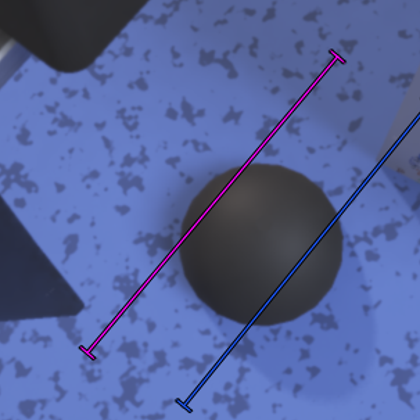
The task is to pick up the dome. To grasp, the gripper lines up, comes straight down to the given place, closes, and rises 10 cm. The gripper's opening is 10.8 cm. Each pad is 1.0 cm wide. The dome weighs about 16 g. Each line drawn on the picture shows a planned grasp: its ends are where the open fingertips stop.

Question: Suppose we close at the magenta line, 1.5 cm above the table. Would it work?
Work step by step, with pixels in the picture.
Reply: Open fingertips: [87, 352] and [337, 56]
Way in: clear.
The fingers overlap it by 0.6 cm from their tips.
They meet a corner or a slope.
That's too steep for friction to hold.
Answer: No.
